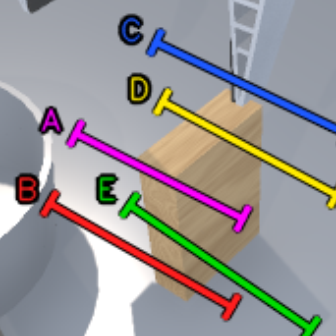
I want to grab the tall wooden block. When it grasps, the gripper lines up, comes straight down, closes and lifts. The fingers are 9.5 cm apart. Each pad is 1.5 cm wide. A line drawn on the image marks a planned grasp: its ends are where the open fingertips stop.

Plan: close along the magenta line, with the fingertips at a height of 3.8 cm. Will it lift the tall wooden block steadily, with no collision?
Yes.
